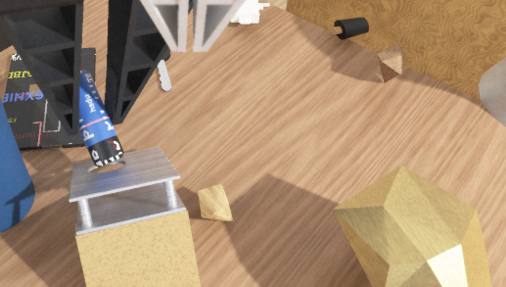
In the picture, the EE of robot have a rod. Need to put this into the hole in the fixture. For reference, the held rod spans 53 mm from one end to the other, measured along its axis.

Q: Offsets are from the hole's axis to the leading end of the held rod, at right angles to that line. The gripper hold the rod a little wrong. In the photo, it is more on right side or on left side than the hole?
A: Right side

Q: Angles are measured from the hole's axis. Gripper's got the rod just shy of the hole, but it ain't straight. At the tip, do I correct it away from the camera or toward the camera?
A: Away

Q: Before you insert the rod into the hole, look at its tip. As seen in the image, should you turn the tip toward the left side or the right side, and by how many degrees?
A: The left side, 11.9 degrees
